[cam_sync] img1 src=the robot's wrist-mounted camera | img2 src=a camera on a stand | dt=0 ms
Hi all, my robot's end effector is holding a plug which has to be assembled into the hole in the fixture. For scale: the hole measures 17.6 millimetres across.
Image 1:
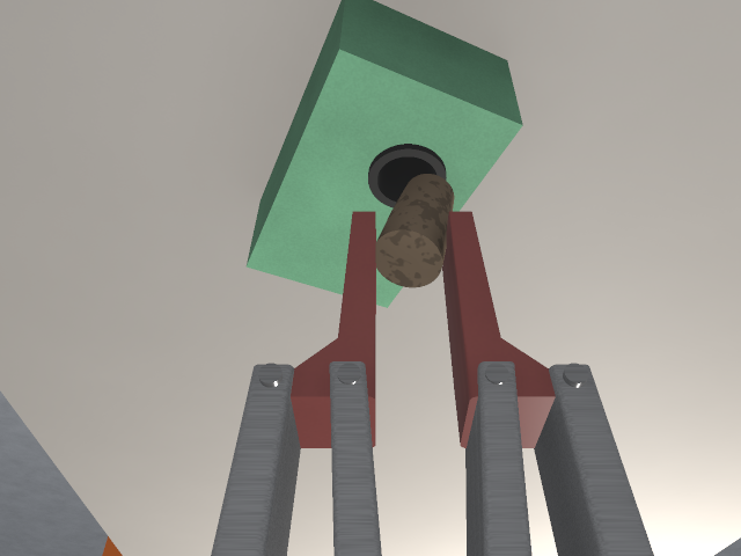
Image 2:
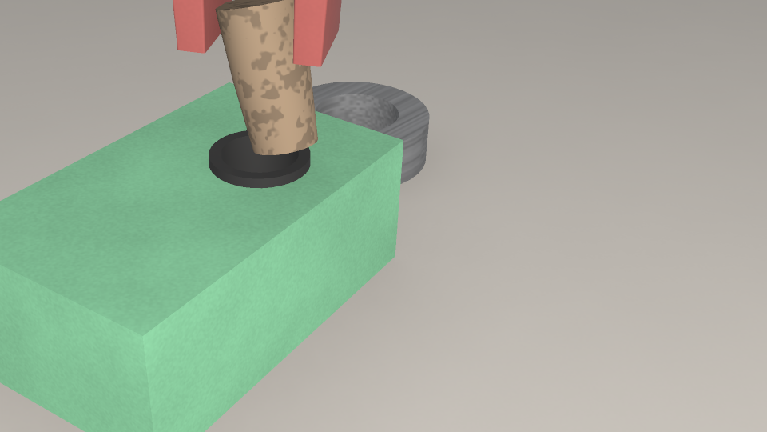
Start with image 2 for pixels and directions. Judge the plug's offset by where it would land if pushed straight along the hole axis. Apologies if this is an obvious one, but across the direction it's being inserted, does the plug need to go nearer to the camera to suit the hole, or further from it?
further
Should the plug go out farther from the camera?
Yes
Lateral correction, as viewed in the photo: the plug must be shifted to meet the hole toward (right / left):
Left
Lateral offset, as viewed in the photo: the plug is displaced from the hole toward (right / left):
Right
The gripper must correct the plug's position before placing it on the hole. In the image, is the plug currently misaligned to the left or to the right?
To the right
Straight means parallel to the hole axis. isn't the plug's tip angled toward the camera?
yes
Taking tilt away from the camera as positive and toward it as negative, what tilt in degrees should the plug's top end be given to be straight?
-13°
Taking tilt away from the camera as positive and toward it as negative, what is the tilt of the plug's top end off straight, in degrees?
+13°
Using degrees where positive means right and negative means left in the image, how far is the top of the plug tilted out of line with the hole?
-10°
